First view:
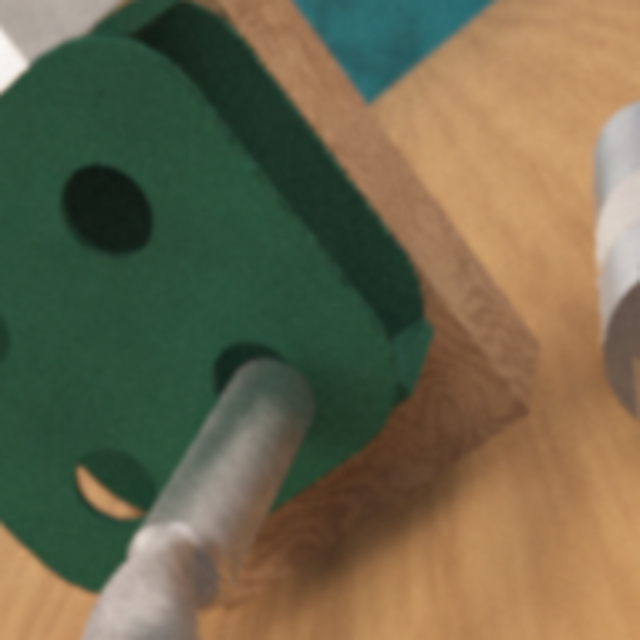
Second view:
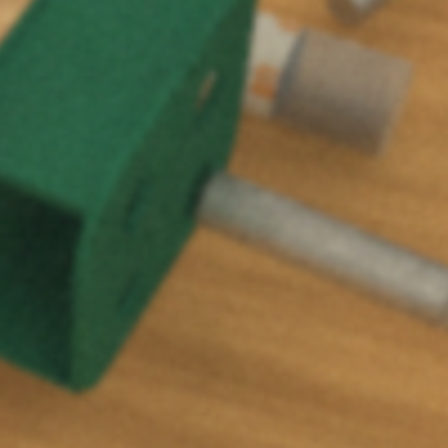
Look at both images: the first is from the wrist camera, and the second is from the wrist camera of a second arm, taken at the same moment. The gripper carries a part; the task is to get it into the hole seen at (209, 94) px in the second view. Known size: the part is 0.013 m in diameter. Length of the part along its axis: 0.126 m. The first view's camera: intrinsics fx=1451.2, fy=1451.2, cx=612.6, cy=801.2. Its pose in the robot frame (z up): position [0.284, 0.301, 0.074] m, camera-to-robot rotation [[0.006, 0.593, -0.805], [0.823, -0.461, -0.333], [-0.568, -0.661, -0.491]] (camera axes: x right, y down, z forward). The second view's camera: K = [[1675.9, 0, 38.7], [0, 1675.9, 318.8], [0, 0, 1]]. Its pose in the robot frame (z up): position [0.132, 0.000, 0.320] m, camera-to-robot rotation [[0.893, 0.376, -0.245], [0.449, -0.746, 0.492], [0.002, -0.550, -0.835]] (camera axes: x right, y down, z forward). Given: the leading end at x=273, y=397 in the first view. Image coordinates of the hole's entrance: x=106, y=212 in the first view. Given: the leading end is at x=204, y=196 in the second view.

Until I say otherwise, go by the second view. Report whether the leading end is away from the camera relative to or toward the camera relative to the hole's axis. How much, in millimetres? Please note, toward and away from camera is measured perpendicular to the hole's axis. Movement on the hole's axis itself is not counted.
Away, 27.8 mm
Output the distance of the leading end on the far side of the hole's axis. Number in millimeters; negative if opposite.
27.8
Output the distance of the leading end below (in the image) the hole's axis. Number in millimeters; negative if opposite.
19.5
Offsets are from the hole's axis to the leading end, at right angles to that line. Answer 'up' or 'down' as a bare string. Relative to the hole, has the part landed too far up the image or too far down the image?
down
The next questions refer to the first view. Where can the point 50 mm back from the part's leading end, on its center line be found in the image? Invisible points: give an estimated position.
x=191, y=549
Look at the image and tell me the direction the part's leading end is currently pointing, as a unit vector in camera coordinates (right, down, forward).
[0.02, -0.61, 0.79]
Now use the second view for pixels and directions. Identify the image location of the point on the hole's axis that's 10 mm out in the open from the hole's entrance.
x=256, y=113
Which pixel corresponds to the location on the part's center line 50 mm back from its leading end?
x=423, y=289
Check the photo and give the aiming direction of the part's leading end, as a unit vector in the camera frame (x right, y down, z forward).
[-0.88, -0.40, 0.26]
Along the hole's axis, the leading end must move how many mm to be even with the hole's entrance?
1.3 mm
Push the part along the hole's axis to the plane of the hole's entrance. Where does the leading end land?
x=199, y=193
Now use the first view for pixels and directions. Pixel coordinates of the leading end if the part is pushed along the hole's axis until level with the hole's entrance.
x=275, y=394
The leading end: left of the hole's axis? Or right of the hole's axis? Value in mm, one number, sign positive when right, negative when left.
20.6
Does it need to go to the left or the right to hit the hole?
left
